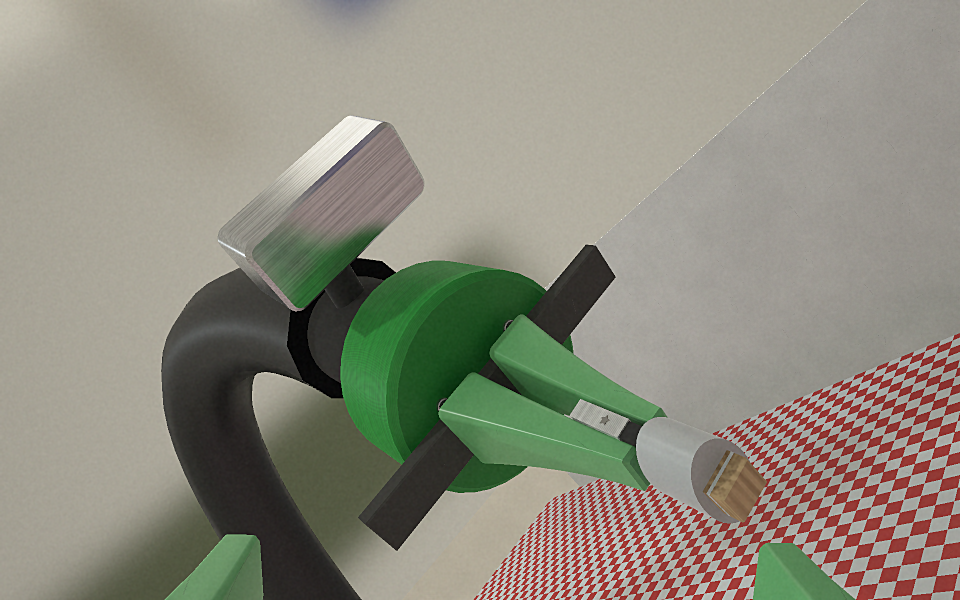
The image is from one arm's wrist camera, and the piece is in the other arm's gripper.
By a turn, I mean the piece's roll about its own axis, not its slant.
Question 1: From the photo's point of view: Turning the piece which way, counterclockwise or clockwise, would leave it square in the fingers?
Clockwise

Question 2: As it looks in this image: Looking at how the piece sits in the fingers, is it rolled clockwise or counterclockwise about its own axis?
Counterclockwise
